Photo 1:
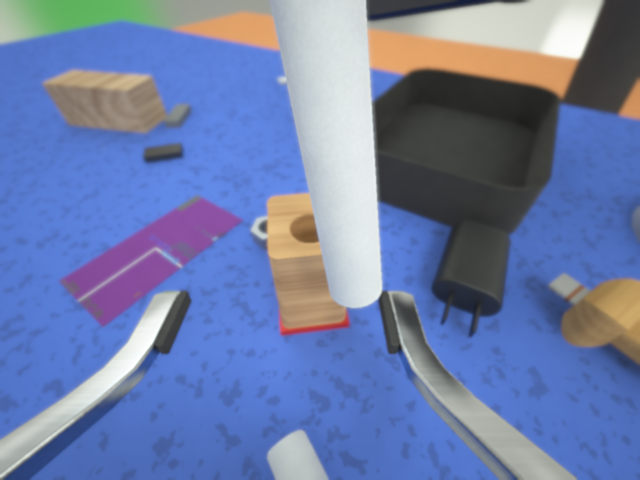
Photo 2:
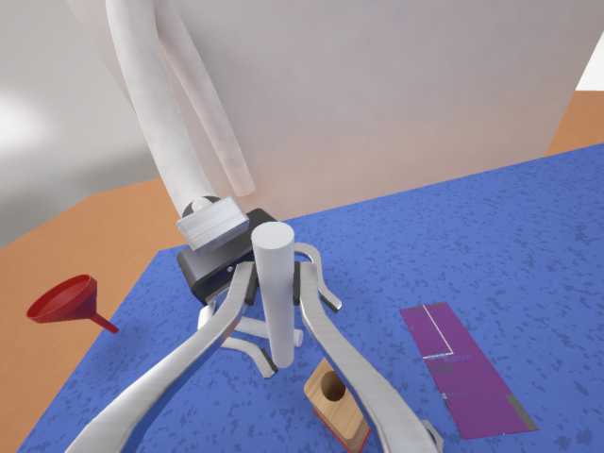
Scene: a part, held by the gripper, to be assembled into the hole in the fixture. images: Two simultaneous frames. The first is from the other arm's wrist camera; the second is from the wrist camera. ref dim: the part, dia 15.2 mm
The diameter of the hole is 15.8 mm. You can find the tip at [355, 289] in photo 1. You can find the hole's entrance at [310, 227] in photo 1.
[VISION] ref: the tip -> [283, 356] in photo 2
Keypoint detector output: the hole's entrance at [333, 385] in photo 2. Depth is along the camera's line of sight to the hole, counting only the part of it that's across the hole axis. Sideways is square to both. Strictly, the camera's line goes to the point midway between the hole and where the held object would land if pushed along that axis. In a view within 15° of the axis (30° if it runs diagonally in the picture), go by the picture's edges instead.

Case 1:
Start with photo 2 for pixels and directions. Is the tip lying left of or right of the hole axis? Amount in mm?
19.6 mm left
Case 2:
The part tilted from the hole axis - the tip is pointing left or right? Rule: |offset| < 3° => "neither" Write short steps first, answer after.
Tip at [283, 356]
50 mm back along its center line: [280, 320]
If it were straight, that would be at [259, 318]
The difference has a component of 17.9 px right
At about 1.92 px/mm, that's 17.9 / 1.92 = 9.3 mm
Its top leans asin(9.3 / 50) = 11° that way, so its tip points left
=> Left
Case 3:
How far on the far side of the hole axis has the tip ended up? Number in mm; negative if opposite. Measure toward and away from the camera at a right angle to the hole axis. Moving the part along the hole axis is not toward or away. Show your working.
Photo 2: tip at [283, 356], hole at [333, 385]
Photo 1: tip at [355, 289], hole at [310, 227]
Let g be the gap along the axis, d the offset away from photo 2's camera, and s the offset to the right in photo 2
s ≈ -19.6 mm
In photo 2 it looks 26.6 mm out along the axis: 0.29 g + 0.94 d + 0.2 s = 26.6
In photo 1 it looks -18.7 mm out along the axis: 0.72 g - 0.68 d + 0.15 s = -18.7
Solving: g = 6.8 mm, d = 30.4 mm
=> +30.4
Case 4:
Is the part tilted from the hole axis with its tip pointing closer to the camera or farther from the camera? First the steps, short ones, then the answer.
Tip at [283, 356]
50 mm back along its center line: [280, 320]
If it were straight, that would be at [259, 318]
The difference has a component of 11.5 px closer to the camera
At about 1.55 px/mm, that's 11.5 / 1.55 = 7.4 mm
Its top leans asin(7.4 / 50) = 9° that way, so its tip points farther from the camera
=> Farther
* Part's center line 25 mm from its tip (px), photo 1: [346, 217]
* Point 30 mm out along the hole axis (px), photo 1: [307, 158]
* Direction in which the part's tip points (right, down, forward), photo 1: [0.16, 0.80, 0.58]
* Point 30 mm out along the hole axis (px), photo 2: [326, 366]
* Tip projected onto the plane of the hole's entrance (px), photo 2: [285, 360]
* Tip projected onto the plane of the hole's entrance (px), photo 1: [353, 302]
